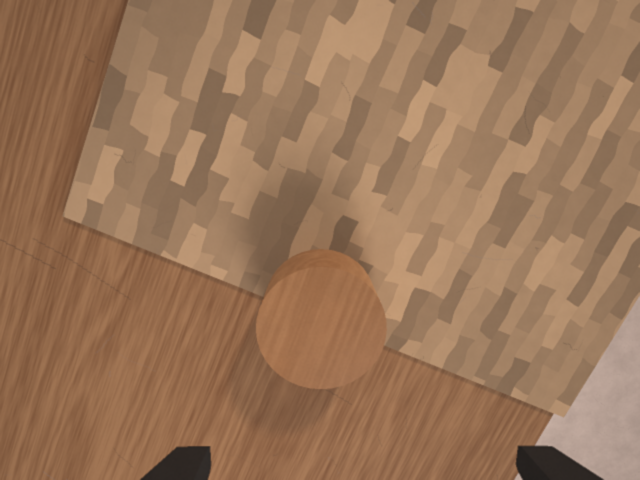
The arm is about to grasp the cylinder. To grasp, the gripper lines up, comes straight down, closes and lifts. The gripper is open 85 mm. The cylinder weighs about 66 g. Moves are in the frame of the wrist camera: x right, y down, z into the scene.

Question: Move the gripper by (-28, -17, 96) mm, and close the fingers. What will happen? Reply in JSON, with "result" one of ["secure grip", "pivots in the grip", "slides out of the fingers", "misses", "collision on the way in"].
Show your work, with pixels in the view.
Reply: Open fingertips: (208, 322) and (372, 322)
Their height above the table: 19 mm
Way in: a finger hits the cylinder at (384, 342).
Answer: {"result": "collision on the way in"}

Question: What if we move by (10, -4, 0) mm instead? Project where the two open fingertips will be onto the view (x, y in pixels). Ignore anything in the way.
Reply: (246, 440) and (551, 440)

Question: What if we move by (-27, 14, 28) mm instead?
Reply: (154, 452) and (399, 451)
